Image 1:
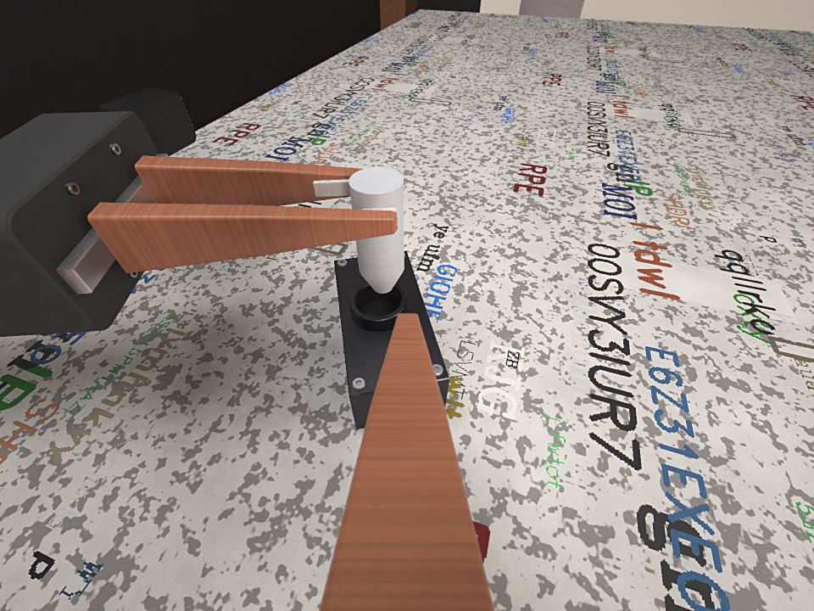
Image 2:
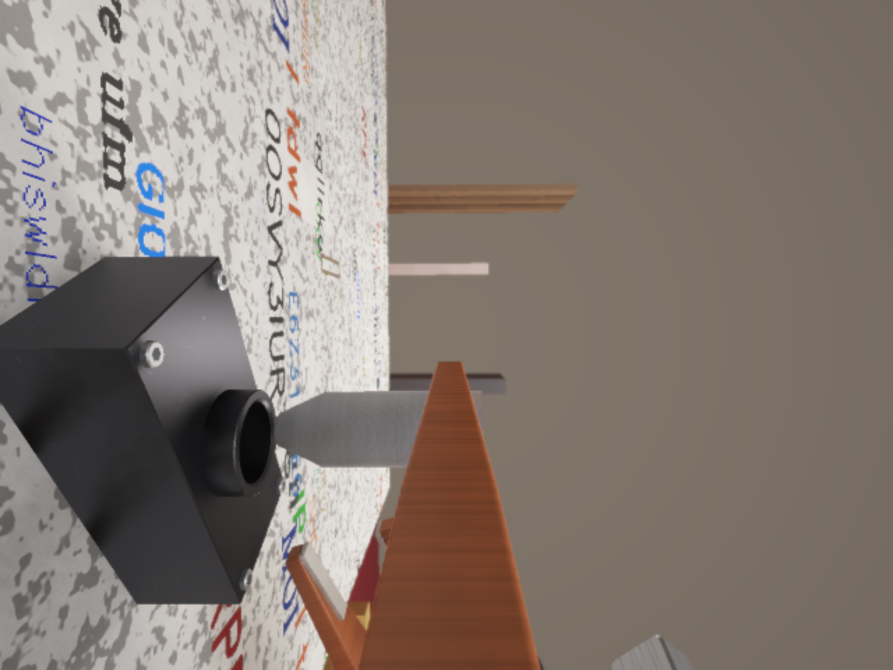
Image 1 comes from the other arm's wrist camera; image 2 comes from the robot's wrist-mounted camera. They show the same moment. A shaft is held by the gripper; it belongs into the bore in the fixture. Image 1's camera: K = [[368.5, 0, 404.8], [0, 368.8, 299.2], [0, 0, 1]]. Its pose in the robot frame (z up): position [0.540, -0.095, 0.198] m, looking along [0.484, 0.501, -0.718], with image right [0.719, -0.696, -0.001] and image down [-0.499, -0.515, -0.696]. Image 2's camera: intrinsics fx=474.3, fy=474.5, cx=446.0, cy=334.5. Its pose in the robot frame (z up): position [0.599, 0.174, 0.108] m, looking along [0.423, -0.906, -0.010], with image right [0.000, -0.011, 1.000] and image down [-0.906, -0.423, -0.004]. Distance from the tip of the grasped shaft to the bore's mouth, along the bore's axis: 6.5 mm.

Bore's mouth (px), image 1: (377, 298)
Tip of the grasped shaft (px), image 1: (382, 286)
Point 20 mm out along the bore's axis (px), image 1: (375, 272)
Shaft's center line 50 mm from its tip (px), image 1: (378, 210)
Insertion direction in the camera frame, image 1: [0.00, 0.70, 0.72]
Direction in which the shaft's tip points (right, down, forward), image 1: [0.00, 0.70, 0.72]
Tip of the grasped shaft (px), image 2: (280, 429)
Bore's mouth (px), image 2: (258, 441)
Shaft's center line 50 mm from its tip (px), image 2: (434, 428)
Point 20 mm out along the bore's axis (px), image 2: (320, 441)
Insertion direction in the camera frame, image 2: [-1.00, 0.00, 0.01]
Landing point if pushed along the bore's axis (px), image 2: (260, 429)
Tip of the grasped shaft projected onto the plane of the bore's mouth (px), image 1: (383, 294)
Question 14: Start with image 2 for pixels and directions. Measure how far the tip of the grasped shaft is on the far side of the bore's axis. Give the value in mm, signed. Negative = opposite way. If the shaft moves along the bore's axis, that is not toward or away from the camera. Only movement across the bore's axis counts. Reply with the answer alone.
1
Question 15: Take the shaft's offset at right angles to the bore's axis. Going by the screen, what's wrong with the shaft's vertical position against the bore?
It's high
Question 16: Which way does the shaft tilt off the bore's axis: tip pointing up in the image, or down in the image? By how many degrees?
0°
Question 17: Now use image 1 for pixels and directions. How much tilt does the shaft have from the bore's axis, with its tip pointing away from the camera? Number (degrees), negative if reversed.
0
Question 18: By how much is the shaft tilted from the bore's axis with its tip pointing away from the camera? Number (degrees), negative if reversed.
0
